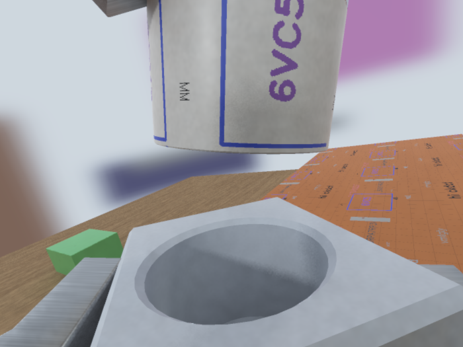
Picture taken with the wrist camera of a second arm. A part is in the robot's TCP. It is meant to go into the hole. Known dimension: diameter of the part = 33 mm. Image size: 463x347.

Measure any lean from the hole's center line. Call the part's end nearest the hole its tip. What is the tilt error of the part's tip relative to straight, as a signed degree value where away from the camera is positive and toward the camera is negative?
+2°
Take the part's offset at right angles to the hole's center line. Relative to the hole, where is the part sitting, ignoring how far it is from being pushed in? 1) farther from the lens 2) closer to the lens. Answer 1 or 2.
1
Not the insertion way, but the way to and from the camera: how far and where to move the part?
7.6 mm closer to the camera
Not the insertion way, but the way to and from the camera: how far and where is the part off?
7.6 mm too far from the camera
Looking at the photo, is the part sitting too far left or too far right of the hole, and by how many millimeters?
Too far right, 3.9 mm
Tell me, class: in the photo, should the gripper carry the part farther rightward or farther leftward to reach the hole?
It should carry it farther leftward.
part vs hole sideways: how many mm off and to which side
3.9 mm, right
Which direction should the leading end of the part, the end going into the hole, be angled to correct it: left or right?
right
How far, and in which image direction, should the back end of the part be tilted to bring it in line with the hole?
9° to the left
